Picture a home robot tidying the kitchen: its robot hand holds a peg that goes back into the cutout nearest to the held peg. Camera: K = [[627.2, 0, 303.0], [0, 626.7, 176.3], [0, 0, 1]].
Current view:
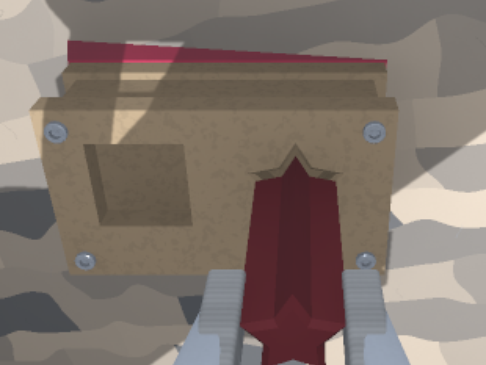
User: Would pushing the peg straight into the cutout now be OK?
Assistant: Yes. It's lined up and straight, so guide it straight in.

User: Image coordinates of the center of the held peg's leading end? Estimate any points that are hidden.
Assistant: (295, 189)

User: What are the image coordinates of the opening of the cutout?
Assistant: (295, 186)

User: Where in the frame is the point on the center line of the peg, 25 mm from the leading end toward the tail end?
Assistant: (294, 251)

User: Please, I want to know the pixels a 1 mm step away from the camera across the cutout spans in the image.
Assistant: 3.4

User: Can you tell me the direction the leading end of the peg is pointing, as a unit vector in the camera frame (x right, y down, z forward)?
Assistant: [0.00, -0.52, 0.85]

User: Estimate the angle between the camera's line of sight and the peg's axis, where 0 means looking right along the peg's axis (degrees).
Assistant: 32°

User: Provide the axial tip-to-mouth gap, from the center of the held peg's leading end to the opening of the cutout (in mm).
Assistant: 1.4 mm

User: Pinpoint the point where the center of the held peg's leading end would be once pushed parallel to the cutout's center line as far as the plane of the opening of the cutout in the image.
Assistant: (295, 186)

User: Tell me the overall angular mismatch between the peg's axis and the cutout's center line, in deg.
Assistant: 0°
